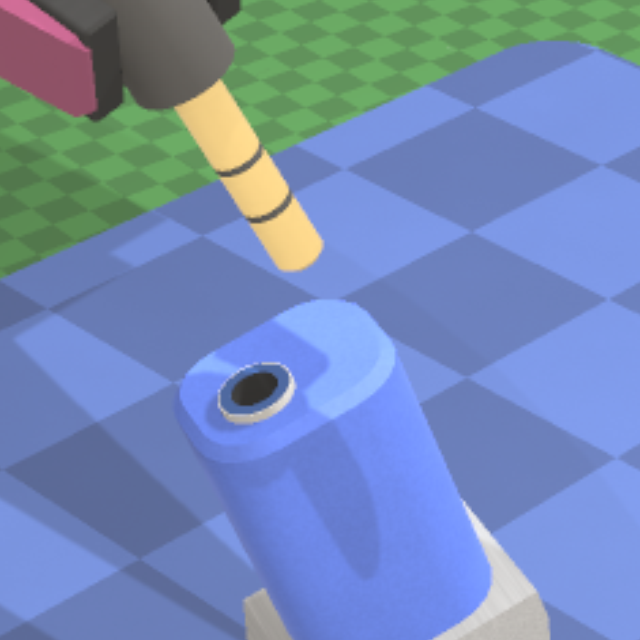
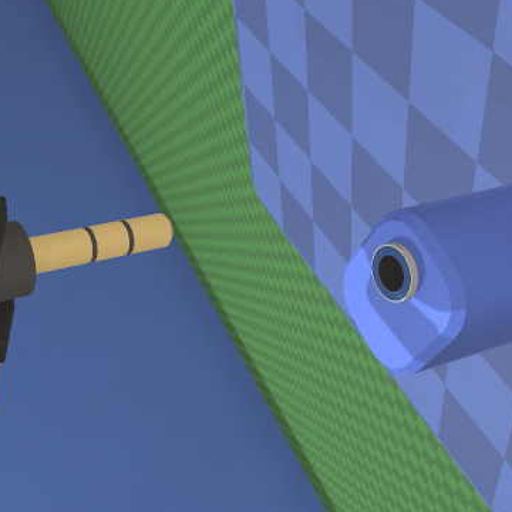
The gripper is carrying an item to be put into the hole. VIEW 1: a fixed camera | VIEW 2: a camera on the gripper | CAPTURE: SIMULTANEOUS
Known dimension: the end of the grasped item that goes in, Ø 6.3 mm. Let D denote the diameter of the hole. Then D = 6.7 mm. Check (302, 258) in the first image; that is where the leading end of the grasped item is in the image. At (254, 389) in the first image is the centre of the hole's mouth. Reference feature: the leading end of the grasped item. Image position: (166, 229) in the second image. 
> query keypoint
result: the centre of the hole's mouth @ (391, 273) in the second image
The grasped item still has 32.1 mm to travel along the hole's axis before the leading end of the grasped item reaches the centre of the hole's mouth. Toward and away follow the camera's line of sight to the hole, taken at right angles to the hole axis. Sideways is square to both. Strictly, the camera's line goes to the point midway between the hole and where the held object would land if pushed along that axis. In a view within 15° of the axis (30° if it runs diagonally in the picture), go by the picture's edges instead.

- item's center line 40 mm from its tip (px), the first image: (141, 5)
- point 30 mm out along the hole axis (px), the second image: (247, 310)
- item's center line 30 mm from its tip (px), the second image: (19, 258)
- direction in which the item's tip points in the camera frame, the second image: [0.87, -0.21, 0.45]
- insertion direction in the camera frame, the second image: [0.91, -0.22, 0.34]
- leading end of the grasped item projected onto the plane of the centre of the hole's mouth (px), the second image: (309, 199)
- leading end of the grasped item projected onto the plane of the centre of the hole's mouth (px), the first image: (387, 444)
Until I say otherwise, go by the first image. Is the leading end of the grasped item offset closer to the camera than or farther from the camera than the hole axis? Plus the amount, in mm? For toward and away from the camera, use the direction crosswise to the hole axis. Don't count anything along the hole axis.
closer, 23.0 mm
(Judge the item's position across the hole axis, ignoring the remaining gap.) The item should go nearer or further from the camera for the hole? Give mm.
Further, 23.0 mm.
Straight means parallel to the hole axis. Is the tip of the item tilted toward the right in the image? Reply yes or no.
yes
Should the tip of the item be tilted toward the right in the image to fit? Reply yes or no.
no
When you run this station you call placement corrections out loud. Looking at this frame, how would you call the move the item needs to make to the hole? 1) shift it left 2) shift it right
1
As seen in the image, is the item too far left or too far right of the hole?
Too far right
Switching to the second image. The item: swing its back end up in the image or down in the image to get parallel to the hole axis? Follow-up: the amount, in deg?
0°
